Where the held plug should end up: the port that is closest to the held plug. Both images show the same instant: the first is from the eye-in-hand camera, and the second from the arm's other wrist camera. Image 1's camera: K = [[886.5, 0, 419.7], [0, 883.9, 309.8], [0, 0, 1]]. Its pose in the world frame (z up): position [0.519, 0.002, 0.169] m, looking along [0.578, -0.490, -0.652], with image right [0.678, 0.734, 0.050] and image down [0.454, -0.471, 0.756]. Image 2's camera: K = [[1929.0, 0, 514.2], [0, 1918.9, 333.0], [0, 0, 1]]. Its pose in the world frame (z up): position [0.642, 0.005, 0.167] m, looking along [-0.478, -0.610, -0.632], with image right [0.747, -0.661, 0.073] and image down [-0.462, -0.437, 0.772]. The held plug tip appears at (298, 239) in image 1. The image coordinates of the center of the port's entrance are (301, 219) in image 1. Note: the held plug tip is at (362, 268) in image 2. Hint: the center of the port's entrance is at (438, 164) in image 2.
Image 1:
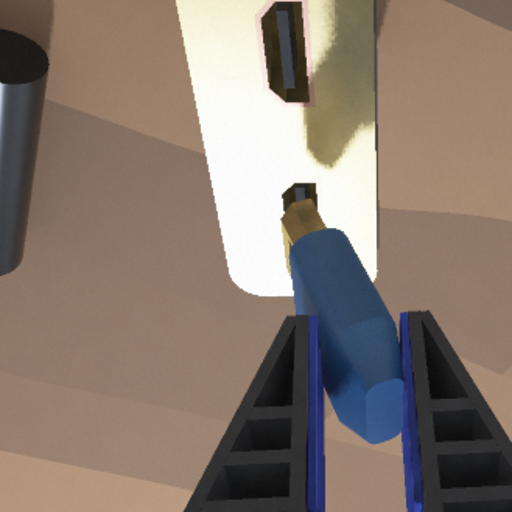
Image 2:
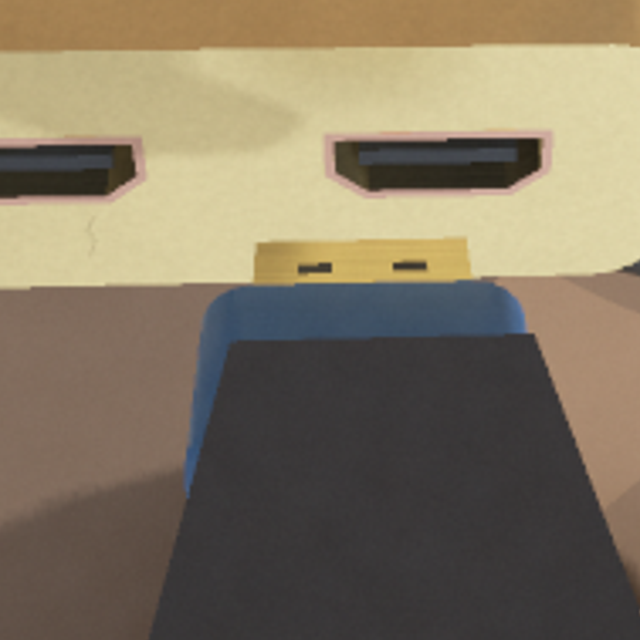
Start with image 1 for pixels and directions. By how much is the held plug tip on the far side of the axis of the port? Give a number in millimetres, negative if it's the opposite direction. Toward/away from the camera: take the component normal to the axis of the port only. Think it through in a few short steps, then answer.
Image 1: tip at (298, 239), port at (301, 219)
Image 2: tip at (362, 268), port at (438, 164)
Let g be the gap along the axis, d the offset away from image 1's camera, and s the offset to the right in image 1
s ≈ -0.3 mm
In image 1 it looks 2.8 mm out along the axis: 0.69 g + 0.73 d = 2.8
In image 2 it looks -5.6 mm across the axis (right is positive): 0.98 d + 0.18 s = -5.6
Solving: g = 10.0 mm, d = -5.7 mm
Final answer: -5.7

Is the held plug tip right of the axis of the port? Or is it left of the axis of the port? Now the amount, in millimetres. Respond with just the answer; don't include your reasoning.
0.3 mm left

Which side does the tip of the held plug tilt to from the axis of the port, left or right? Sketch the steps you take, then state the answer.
Tip at (298, 239)
30 mm back along its center line: (380, 403)
If it were straight, that would be at (288, 420)
The difference has a component of 91.4 px right
At about 8.55 px/mm, that's 91.4 / 8.55 = 10.7 mm
Its back end leans asin(10.7 / 30) = 21° that way, so its tip points left
Final answer: left
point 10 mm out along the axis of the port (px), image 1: (299, 267)
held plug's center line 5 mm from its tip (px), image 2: (363, 303)
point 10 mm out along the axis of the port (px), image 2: (445, 269)
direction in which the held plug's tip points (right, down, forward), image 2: [-0.08, -0.49, 0.87]
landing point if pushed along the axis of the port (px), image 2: (359, 162)
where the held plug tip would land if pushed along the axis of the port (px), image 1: (301, 191)

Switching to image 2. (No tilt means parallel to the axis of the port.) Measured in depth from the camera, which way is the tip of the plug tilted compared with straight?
Away from the camera
